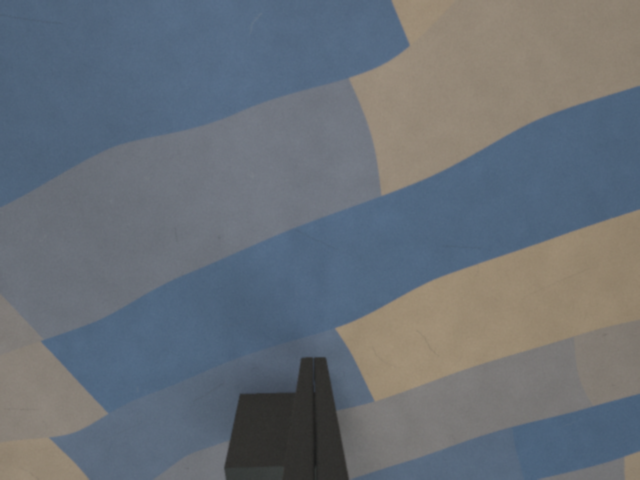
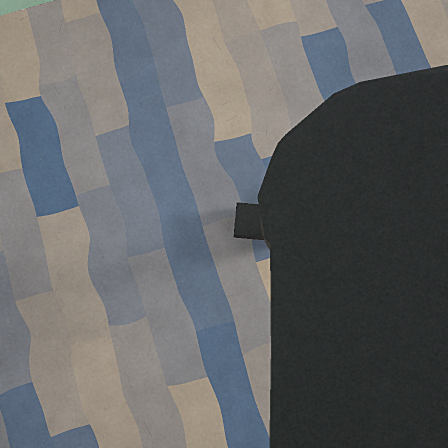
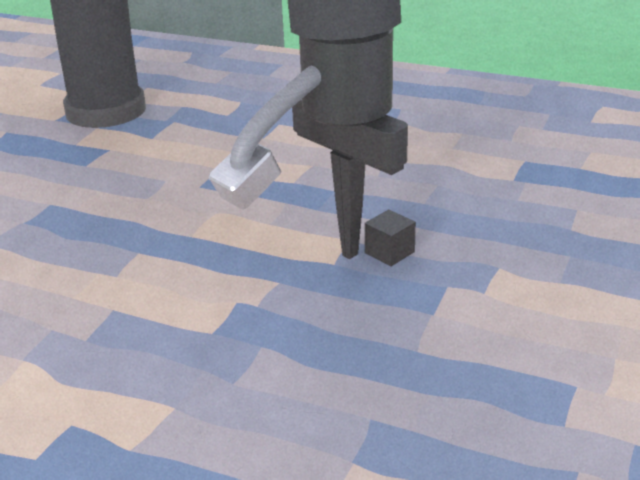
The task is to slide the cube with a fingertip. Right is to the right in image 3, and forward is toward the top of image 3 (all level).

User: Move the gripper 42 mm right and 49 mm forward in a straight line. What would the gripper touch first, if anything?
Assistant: The cube
